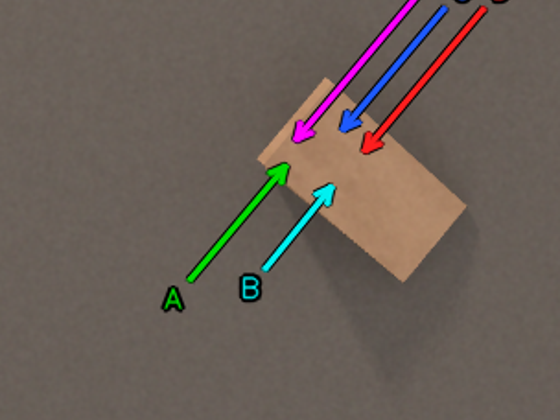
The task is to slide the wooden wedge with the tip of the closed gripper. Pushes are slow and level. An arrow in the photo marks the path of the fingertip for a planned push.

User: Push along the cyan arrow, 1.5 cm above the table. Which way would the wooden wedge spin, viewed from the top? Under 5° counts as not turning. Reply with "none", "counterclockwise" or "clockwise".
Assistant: none
